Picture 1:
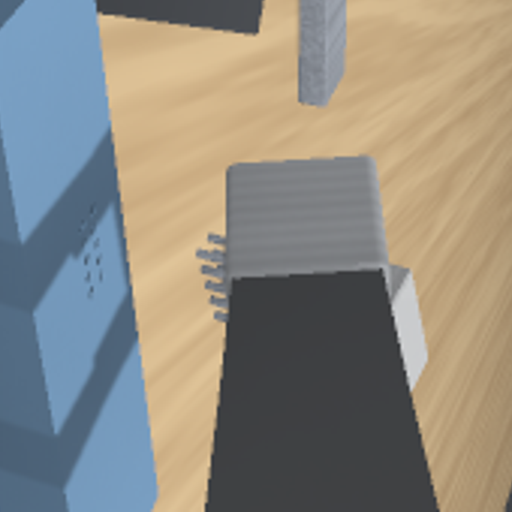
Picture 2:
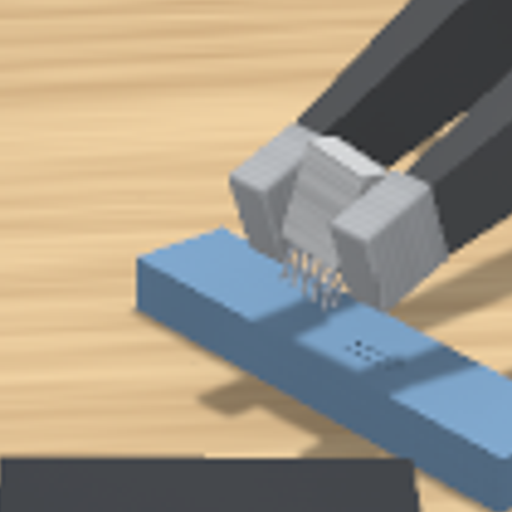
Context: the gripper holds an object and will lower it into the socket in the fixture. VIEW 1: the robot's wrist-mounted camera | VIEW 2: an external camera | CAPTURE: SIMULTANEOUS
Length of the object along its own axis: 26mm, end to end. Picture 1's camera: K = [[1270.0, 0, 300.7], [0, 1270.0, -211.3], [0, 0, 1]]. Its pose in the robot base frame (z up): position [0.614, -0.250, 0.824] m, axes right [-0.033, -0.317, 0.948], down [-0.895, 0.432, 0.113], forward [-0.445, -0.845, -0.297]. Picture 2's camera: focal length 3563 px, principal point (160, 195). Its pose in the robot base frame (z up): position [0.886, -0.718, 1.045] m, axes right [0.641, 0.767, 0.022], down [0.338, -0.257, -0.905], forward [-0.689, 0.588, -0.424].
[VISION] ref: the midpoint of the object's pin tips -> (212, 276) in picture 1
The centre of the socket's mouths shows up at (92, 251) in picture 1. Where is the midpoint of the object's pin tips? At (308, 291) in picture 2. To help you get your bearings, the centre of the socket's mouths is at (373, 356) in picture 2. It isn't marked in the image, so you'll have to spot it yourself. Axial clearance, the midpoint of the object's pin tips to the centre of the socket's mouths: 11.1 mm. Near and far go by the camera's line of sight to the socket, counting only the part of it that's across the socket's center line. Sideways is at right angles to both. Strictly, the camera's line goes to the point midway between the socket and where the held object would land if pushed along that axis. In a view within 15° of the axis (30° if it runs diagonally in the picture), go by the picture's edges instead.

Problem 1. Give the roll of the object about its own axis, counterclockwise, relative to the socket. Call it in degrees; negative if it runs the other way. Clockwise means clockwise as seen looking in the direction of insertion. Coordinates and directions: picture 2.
2
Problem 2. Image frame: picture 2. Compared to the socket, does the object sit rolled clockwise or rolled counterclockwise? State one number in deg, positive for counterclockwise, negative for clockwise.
2
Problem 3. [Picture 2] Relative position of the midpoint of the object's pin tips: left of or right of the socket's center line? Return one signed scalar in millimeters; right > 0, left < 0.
-11.4
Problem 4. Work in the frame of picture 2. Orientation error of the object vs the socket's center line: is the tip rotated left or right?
Left
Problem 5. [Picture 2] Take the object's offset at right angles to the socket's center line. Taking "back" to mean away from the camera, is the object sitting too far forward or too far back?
too far back
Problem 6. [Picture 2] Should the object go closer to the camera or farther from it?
Closer
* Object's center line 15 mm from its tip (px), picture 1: (322, 309)
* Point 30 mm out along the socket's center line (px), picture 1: (343, 313)
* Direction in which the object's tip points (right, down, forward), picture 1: [-0.87, -0.06, 0.50]
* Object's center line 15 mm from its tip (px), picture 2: (331, 213)
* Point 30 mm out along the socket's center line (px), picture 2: (381, 195)
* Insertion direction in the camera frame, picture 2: [-0.02, 0.91, 0.42]
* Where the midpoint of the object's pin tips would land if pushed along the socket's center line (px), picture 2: (305, 350)
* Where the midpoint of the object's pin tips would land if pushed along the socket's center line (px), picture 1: (128, 255)
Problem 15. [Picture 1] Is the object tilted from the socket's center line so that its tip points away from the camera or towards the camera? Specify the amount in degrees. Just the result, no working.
12° away
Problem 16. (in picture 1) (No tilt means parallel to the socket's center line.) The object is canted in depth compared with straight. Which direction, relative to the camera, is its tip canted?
Away from the camera
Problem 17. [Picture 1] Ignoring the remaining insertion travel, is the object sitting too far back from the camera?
Yes.
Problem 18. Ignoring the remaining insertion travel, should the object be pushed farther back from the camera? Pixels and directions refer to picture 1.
No.
